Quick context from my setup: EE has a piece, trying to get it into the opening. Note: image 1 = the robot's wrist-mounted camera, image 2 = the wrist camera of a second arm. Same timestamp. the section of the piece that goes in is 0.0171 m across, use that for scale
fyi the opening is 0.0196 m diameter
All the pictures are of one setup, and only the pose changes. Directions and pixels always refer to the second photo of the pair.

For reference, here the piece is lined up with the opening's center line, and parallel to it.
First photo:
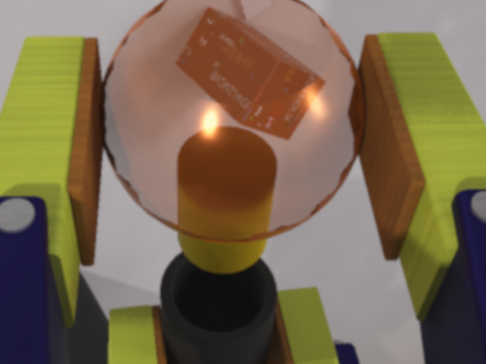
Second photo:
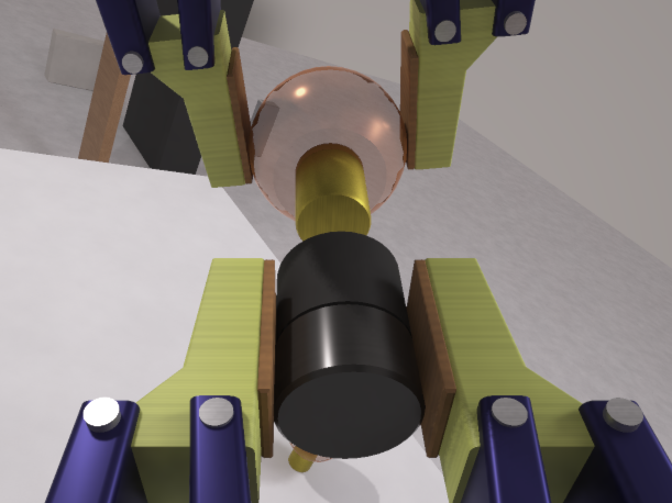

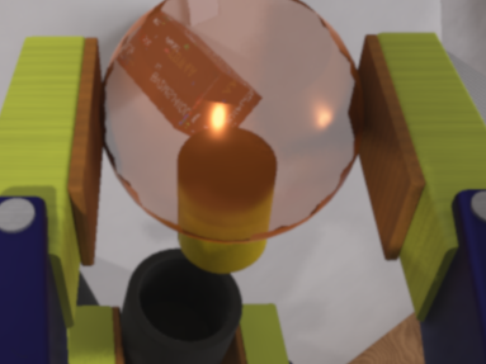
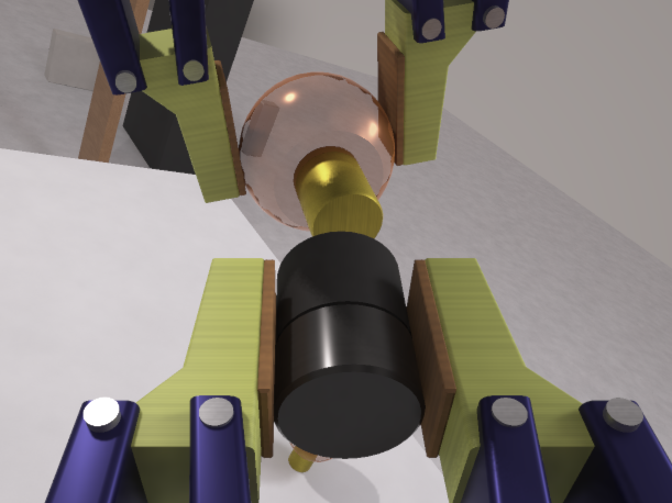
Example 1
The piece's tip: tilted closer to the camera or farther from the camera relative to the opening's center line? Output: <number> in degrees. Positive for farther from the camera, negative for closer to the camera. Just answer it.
0

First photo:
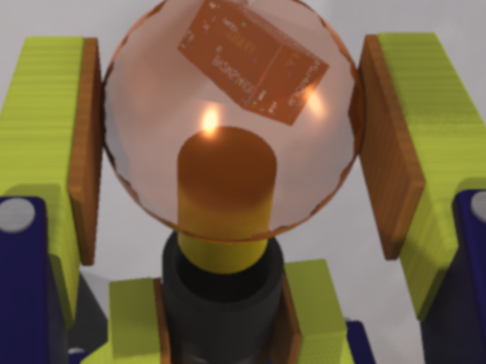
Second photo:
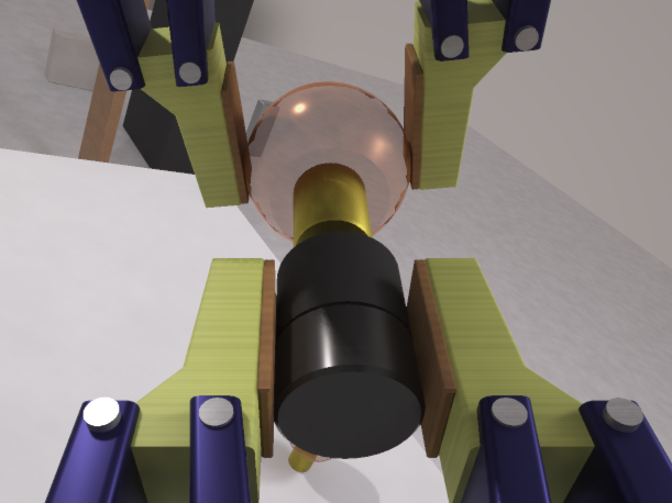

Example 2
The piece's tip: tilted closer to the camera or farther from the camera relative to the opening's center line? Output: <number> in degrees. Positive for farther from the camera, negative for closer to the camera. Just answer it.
0

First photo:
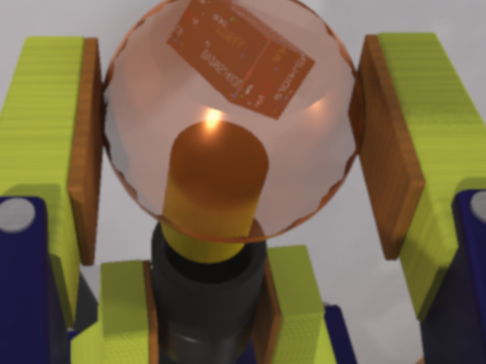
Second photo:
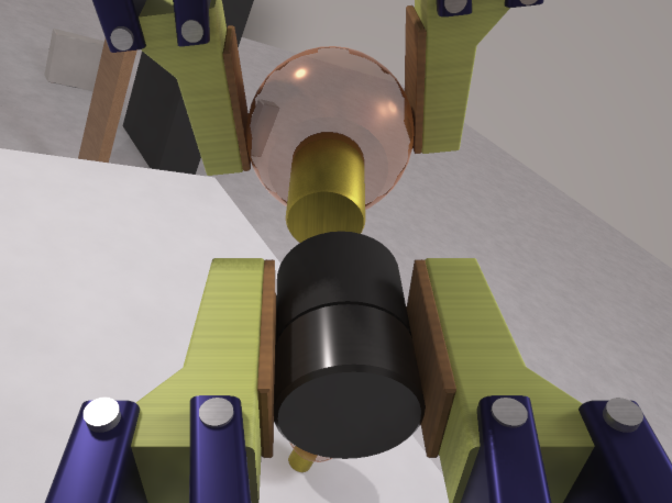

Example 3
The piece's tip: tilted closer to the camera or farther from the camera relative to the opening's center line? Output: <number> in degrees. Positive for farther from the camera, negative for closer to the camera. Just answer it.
4

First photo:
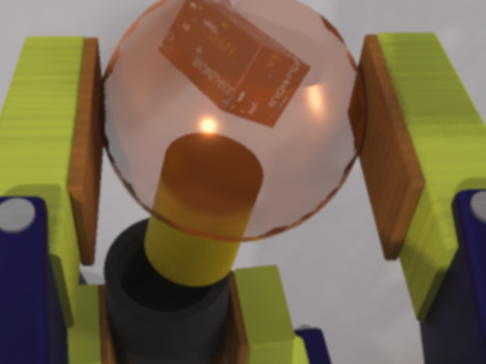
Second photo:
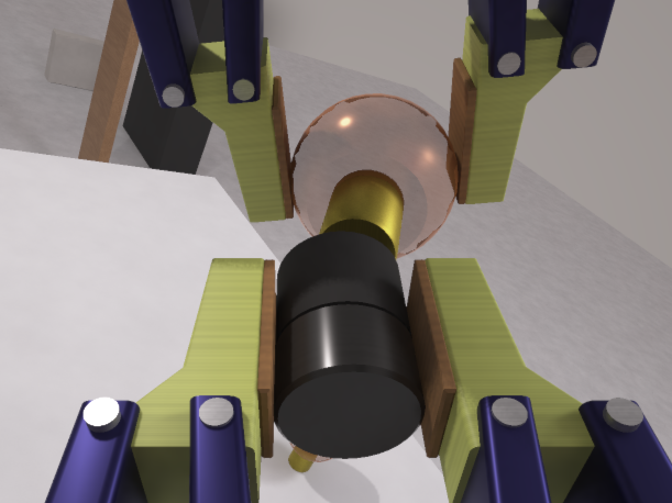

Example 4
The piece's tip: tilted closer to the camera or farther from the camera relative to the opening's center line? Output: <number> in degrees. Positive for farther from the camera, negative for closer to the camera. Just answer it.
-7
